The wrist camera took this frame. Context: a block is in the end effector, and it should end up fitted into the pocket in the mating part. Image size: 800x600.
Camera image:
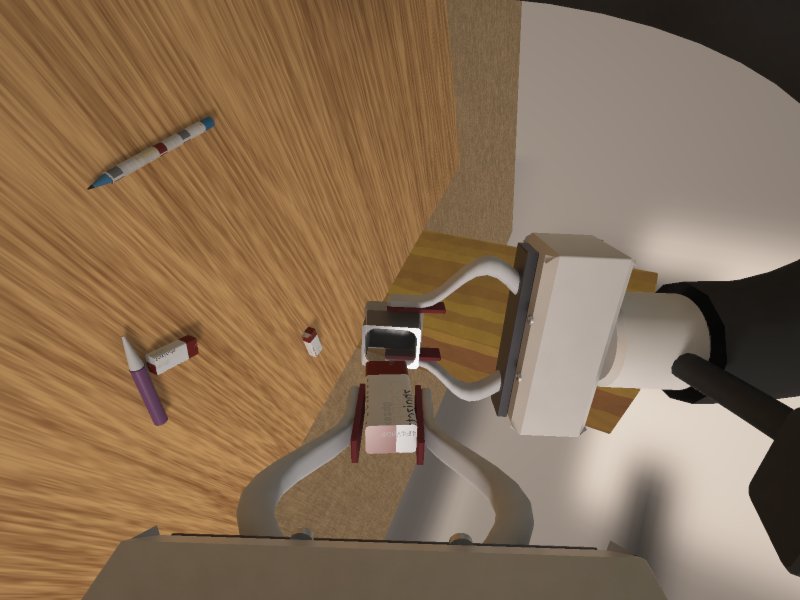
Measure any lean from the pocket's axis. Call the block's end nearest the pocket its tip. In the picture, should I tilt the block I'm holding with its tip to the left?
No

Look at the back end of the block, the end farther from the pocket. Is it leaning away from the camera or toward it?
Toward it

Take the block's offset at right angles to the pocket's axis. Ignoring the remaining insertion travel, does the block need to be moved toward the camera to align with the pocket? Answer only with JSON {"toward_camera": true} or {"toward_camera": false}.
{"toward_camera": false}

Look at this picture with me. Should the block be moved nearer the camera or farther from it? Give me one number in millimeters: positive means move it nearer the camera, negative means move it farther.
-5.3 mm
